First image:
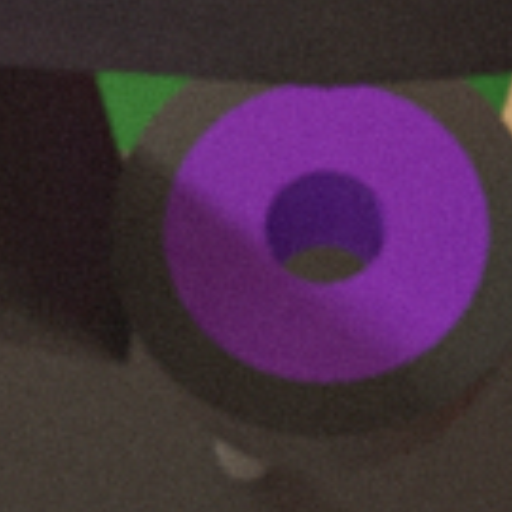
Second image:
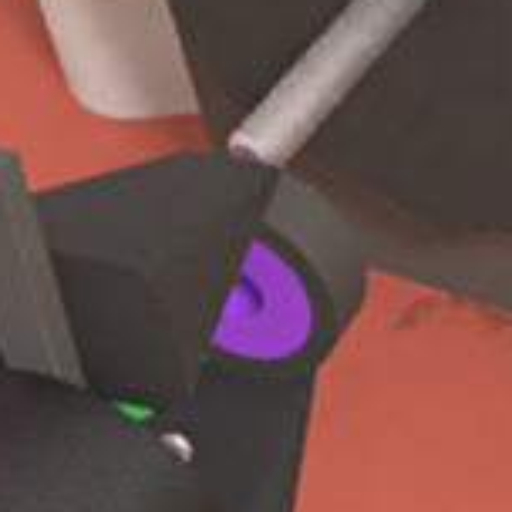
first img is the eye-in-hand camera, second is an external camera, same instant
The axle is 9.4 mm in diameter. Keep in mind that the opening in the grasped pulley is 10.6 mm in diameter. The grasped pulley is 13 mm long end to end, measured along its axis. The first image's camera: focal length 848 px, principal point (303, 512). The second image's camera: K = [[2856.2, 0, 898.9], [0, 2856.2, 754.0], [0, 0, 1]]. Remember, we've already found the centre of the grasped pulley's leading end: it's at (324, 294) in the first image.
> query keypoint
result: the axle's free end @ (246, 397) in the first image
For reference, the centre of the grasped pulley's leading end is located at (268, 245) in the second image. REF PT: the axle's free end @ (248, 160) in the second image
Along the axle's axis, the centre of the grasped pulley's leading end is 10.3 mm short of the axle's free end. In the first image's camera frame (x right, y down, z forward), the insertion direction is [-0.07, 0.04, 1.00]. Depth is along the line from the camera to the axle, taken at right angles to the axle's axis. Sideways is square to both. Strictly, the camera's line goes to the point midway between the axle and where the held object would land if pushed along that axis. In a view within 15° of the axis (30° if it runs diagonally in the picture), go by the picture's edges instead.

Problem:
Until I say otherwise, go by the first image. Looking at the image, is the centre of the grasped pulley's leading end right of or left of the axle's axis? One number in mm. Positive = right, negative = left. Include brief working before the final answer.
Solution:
Leading end at (324, 294), axle at (246, 397)
Gap along the axis ≈ 10.3 mm
Pushed straight on, it lands at (316, 321)
Its miss has a component of 69.7 px right
Scale that way ≈ 8.89 px/mm
Offset = 69.7 / 8.89 = 7.8 mm
=> +7.8

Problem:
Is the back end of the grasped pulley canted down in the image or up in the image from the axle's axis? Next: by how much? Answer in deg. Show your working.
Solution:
Leading end at (324, 294)
10 mm back along its center line: (325, 244)
If it were straight, that would be at (335, 260)
The difference has a component of 15.9 px up in the image
At about 11.13 px/mm, that's 15.9 / 11.13 = 1.4 mm
Its back end leans asin(1.4 / 10) = 8° that way, so its leading end points down in the image
=> up, 8°

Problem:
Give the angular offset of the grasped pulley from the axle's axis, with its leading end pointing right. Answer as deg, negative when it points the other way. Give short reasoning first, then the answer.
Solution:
Leading end at (324, 294)
10 mm back along its center line: (325, 244)
If it were straight, that would be at (335, 260)
The difference has a component of 9.8 px left
At about 11.17 px/mm, that's 9.8 / 11.17 = 0.9 mm
Its back end leans asin(0.9 / 10) = 5° that way, so its leading end points right
=> +5

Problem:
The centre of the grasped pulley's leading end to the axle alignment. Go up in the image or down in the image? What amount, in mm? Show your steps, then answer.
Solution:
Leading end at (324, 294), axle at (246, 397)
Gap along the axis ≈ 10.3 mm
Pushed straight on, it lands at (316, 321)
Its miss has a component of 76.6 px up in the image
Scale that way ≈ 8.88 px/mm
Offset = 76.6 / 8.88 = 8.6 mm
=> down, 8.6 mm

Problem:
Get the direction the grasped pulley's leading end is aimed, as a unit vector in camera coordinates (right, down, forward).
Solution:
[0.02, 0.19, 0.98]

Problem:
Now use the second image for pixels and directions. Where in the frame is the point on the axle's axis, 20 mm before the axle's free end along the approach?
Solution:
(183, 234)

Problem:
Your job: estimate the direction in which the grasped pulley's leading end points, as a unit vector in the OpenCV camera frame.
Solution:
[0.30, -0.71, 0.64]

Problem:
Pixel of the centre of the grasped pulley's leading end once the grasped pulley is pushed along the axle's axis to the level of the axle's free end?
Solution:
(301, 208)

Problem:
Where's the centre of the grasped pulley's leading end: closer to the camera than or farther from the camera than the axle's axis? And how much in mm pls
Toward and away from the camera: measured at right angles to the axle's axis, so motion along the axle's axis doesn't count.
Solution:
farther, 0.4 mm
